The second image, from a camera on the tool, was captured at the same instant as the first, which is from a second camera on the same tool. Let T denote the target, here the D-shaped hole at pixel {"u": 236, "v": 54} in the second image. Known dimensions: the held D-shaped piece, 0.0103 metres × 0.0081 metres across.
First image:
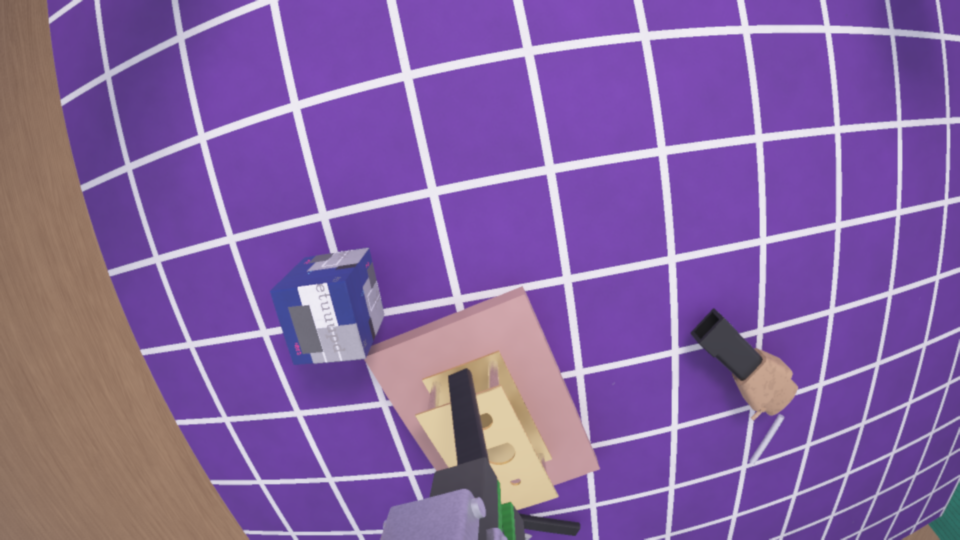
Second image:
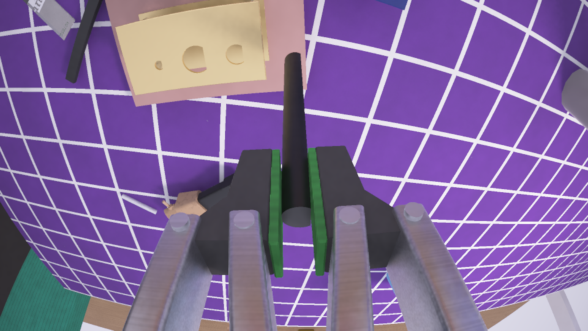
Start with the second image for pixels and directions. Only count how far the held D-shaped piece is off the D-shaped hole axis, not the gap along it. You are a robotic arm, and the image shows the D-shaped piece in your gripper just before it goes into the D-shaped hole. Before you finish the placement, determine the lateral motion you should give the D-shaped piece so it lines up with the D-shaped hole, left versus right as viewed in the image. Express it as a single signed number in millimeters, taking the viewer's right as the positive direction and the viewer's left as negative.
-29.5 mm
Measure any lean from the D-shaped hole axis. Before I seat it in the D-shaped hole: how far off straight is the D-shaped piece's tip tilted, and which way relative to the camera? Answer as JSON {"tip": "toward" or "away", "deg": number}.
{"tip": "toward", "deg": 7}
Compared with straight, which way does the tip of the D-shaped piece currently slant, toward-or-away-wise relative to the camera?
Toward the camera
